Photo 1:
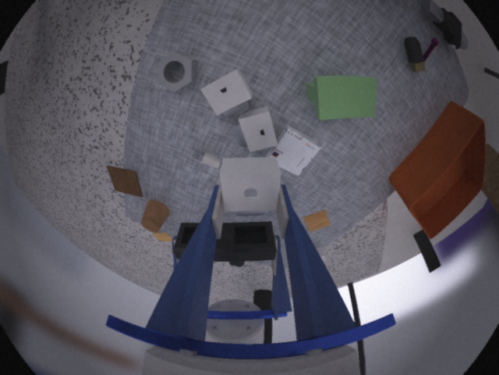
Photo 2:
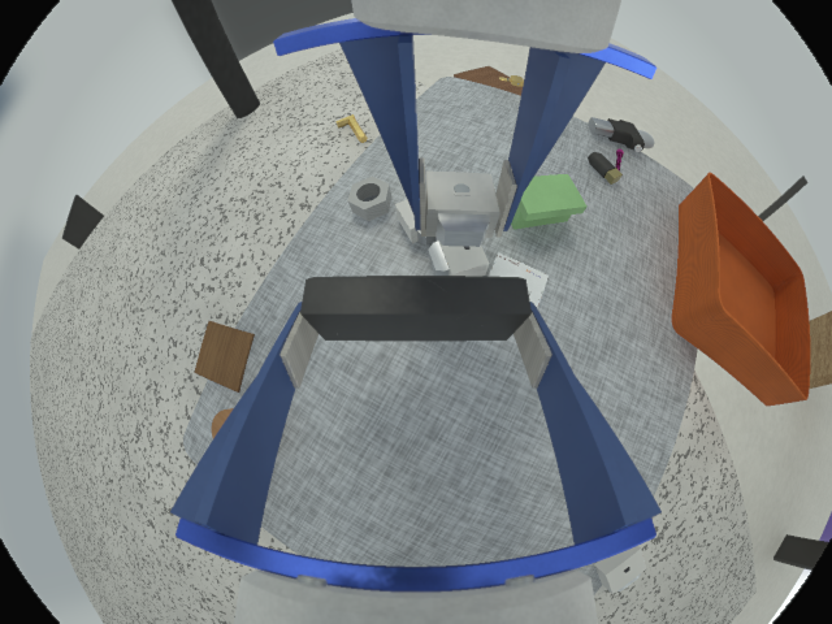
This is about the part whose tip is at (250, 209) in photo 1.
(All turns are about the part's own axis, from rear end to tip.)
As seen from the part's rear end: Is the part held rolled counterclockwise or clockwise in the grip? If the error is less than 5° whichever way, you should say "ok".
ok
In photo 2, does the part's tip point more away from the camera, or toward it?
toward
